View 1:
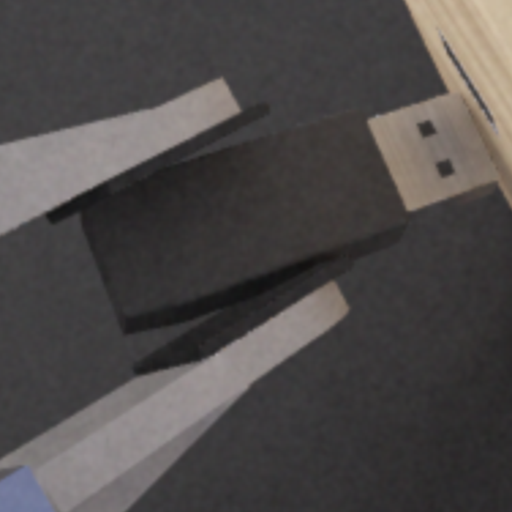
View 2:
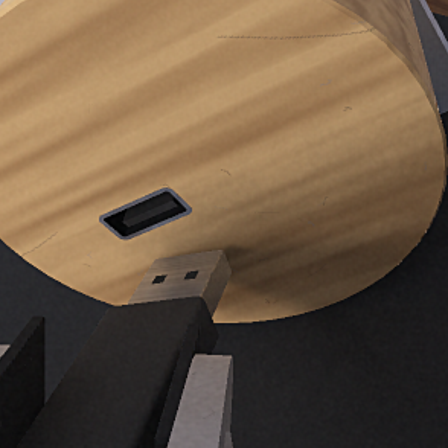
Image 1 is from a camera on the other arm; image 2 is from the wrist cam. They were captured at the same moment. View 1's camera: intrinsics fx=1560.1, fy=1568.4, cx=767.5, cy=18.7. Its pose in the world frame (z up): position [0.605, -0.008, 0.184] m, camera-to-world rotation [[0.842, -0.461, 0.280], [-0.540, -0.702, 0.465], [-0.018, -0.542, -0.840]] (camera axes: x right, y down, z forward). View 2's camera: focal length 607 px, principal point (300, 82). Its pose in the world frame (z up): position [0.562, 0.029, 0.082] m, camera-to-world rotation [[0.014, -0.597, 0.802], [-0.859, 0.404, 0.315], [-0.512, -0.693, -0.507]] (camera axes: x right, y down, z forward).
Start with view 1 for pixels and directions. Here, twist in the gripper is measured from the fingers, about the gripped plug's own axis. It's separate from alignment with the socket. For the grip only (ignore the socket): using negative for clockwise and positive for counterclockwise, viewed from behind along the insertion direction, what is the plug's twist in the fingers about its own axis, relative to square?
20°
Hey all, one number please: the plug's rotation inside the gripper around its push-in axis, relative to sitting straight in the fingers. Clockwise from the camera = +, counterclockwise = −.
-20°
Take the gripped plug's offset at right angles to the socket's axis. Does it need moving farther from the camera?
No.
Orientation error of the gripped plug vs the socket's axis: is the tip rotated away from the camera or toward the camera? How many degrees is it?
Away, 15°
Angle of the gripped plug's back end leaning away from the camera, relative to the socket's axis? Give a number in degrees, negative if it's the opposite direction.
-15
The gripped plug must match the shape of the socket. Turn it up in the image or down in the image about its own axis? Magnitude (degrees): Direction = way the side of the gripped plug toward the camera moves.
Up, 13°
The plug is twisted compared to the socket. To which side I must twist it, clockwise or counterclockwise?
Counterclockwise
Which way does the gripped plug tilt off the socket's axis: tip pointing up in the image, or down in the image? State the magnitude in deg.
Down, 9°
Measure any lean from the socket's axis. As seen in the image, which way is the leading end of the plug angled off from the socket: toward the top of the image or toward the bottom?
bottom
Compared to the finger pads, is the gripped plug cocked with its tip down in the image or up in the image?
Down
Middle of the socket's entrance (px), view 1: (468, 81)
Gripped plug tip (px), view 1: (477, 141)
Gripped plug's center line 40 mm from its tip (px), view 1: (128, 260)
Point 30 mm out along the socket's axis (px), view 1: (214, 216)
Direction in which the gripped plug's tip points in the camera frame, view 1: [0.81, -0.27, 0.52]
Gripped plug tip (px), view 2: (193, 265)
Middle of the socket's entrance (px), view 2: (145, 214)
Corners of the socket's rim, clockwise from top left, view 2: (102, 218), (167, 190), (188, 210), (123, 237)
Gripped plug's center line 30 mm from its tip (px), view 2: (102, 436)
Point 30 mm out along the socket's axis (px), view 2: (84, 426)
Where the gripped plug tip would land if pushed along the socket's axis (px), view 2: (194, 258)
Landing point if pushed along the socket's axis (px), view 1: (487, 135)
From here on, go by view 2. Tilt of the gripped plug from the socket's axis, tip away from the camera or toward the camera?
Away
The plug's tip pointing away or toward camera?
away
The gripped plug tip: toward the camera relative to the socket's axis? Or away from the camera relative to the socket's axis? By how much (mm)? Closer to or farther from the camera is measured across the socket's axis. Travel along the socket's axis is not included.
Away, 8.0 mm
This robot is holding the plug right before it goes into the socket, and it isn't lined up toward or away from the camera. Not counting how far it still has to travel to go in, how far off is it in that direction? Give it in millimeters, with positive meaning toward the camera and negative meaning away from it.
-8.0 mm
